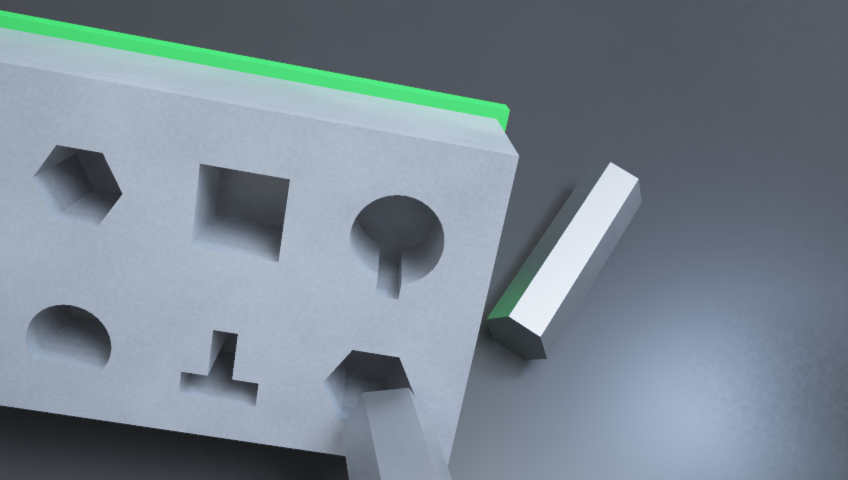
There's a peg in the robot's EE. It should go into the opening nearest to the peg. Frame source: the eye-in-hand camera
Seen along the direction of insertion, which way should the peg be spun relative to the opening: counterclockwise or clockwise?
It should be spun clockwise.
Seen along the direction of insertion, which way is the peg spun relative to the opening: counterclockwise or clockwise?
It's spun counterclockwise.
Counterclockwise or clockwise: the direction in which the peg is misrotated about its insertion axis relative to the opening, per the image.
counterclockwise
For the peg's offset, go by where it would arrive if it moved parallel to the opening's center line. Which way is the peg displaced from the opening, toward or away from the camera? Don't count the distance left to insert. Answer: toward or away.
away
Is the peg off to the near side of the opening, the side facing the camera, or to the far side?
far
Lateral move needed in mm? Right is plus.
-4.3 mm
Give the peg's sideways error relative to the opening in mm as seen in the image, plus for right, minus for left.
+4.3 mm
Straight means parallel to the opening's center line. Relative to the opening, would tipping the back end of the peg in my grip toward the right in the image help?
No
